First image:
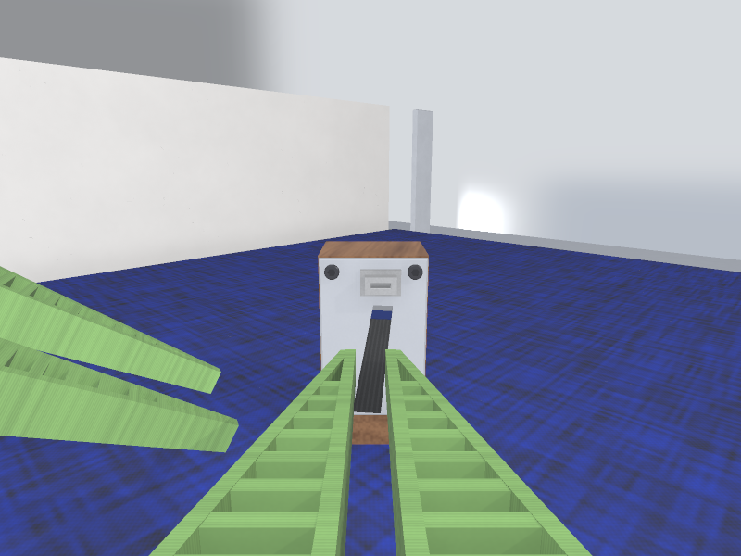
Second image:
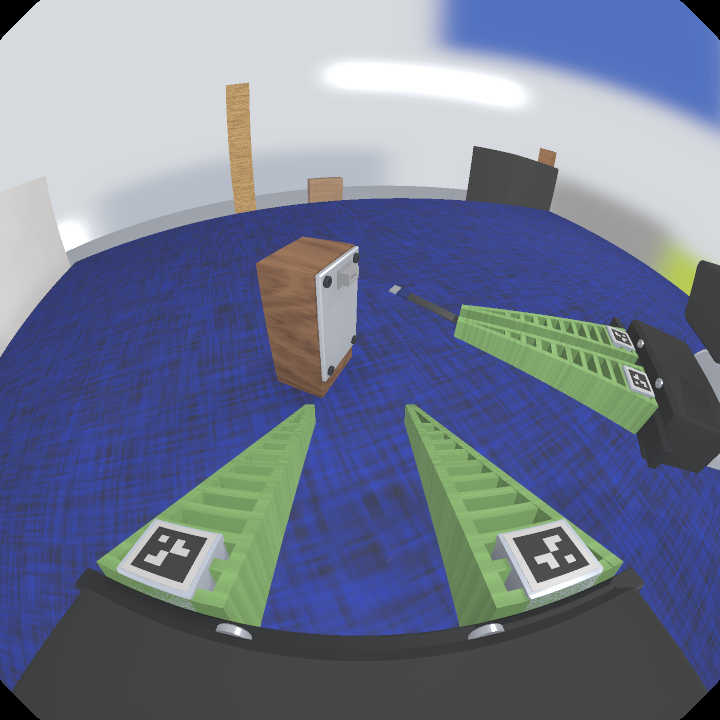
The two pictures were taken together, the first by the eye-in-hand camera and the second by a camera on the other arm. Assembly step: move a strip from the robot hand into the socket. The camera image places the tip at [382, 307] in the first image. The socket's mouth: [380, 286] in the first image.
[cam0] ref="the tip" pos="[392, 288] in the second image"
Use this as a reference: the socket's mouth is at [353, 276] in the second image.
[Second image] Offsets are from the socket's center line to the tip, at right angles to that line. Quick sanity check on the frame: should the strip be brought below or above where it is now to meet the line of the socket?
Above
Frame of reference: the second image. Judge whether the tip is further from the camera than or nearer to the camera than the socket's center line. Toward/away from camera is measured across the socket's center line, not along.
Further
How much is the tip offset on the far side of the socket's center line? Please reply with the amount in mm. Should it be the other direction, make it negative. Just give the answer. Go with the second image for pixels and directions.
1.2
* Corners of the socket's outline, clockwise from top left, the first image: [371, 283], [390, 283], [390, 288], [371, 288]
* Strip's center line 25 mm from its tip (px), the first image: [377, 342]
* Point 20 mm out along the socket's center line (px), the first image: [382, 299]
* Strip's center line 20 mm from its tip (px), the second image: [425, 304]
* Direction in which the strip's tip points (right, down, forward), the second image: [-0.85, -0.47, 0.23]
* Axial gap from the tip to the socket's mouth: 22.3 mm
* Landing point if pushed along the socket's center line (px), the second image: [354, 279]
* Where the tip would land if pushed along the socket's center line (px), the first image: [381, 290]
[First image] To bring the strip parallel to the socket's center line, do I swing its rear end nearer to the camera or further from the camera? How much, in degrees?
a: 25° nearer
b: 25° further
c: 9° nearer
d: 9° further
c
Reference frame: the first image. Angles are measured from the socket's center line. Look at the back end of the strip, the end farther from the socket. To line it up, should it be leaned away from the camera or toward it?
Toward it
